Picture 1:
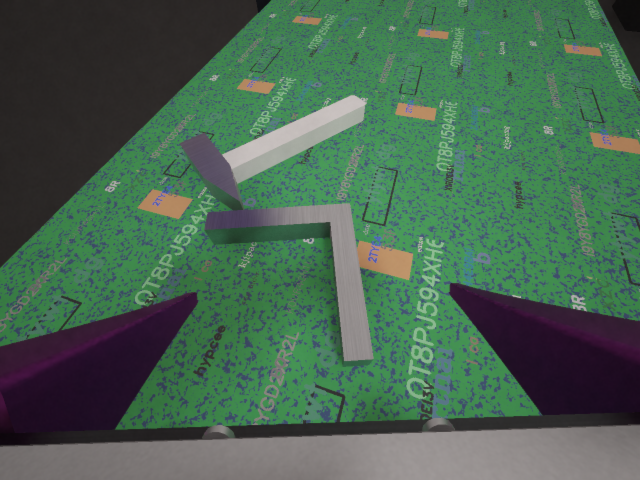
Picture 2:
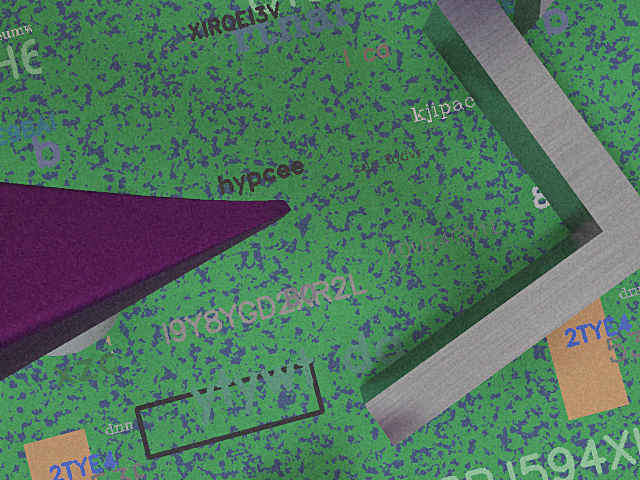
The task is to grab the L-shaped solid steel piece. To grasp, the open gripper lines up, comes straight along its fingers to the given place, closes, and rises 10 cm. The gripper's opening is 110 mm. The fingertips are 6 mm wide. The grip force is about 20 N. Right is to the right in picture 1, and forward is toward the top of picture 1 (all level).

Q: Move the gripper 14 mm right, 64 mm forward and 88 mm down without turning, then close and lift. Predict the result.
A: It's held firmly, and lifts cleanly.

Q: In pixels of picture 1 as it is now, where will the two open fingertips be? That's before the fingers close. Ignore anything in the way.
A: (274, 262) and (408, 257)

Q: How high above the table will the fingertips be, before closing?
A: 12 mm

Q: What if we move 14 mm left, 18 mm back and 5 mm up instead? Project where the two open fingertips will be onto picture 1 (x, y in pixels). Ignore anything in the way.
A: (145, 337) and (427, 327)

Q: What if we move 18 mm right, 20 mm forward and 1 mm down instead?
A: (245, 258) and (476, 250)

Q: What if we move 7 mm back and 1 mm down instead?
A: (194, 314) and (453, 304)

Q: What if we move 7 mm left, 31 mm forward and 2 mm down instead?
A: (199, 241) and (418, 233)

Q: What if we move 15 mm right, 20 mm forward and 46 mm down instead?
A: (258, 293) and (438, 286)

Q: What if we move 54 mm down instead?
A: (232, 330) and (416, 324)

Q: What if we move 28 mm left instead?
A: (134, 298) and (385, 289)
